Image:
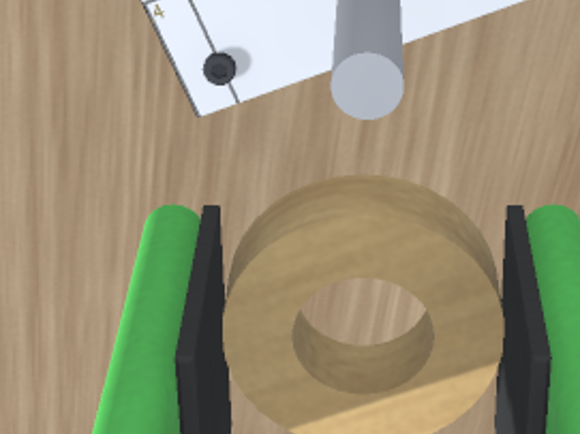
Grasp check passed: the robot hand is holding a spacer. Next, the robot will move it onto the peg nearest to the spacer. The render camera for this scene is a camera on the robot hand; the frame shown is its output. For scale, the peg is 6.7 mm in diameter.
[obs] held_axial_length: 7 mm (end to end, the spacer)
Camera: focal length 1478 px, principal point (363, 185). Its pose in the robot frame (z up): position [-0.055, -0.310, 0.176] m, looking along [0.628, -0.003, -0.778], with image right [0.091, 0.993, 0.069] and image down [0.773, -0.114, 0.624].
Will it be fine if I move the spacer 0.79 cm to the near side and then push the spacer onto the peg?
No. Tilt the spacer's rear end 2.1° to the near side, pivoting on its leading end. Then make that move, and guide it straight on.

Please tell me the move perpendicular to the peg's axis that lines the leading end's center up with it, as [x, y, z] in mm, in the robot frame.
[-7.7, 1.0, -1.6]

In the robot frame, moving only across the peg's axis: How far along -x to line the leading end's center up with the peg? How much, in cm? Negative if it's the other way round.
0.77

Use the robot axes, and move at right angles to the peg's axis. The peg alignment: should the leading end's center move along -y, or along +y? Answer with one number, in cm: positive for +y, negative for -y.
0.10
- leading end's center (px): (363, 290)
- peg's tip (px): (367, 86)
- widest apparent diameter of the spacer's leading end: 269 px
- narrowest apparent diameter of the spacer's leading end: 224 px
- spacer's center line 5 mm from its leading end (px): (363, 325)
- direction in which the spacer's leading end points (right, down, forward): [0.00, -0.49, 0.87]
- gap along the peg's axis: 2.29 cm
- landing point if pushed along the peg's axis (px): (365, 163)
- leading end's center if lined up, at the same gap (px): (365, 203)
